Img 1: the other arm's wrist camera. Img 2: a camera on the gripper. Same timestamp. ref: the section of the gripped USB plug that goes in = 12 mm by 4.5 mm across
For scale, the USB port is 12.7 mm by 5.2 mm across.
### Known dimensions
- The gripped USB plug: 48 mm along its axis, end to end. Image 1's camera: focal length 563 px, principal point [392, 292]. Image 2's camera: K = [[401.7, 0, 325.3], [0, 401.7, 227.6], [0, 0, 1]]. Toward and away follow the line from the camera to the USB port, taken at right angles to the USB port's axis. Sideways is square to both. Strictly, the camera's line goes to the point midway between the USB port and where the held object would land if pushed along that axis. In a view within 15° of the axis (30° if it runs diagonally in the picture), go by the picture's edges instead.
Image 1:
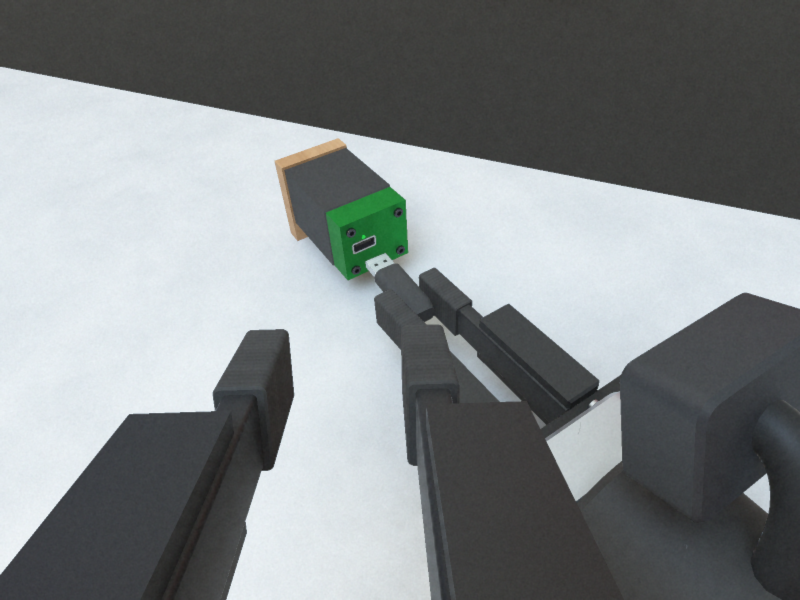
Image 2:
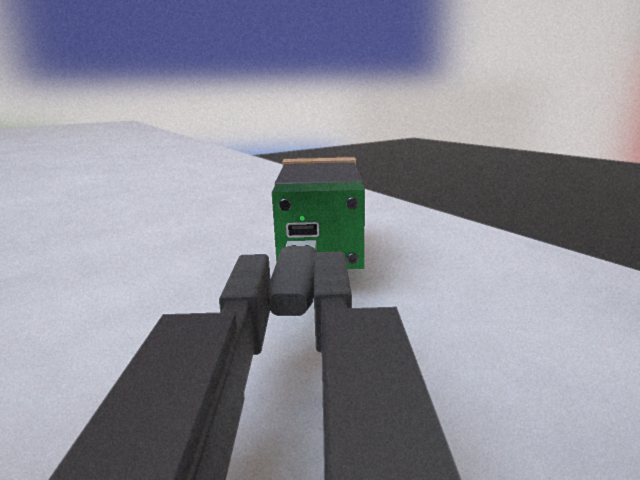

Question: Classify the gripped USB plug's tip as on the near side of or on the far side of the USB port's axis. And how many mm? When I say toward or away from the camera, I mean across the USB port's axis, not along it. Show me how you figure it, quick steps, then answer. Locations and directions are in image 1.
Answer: Image 1: leading end at [375, 260], USB port at [364, 244]
Image 2: leading end at [302, 245], USB port at [302, 229]
Let g be the gap along the axis, d the offset away from image 1's camera, and s the offset to the right in image 1
s ≈ -1.4 mm
In image 1 it looks 9.9 mm out along the axis: 0.72 g + 0.7 d = 9.9
In image 2 it looks 0.6 mm across the axis (right is positive): 0.62 d + 0.79 s = 0.6
Solving: g = 11.1 mm, d = 2.8 mm
Answer: far side, 2.8 mm

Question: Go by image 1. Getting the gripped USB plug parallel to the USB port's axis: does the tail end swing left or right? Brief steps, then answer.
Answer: Leading end at [375, 260]
30 mm back along its center line: [405, 294]
If it were straight, that would be at [407, 292]
The difference has a component of 2.7 px left
At about 2.05 px/mm, that's 2.7 / 2.05 = 1.3 mm
Its tail end leans asin(1.3 / 30) = 2° that way, so its leading end points right
Answer: right
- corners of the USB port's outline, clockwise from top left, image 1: [353, 245], [374, 236], [374, 243], [354, 252]
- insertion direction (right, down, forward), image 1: [-0.53, -0.57, 0.63]
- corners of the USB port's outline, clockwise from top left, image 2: [287, 224], [317, 223], [317, 235], [288, 235]
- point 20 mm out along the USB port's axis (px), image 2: [300, 246]
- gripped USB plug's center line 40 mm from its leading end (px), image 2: [290, 292]
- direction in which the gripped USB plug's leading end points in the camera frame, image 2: [0.03, -0.34, 0.94]
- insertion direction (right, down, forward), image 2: [-0.01, -0.32, 0.95]
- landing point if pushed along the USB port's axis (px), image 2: [303, 236]
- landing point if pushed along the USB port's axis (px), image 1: [364, 248]
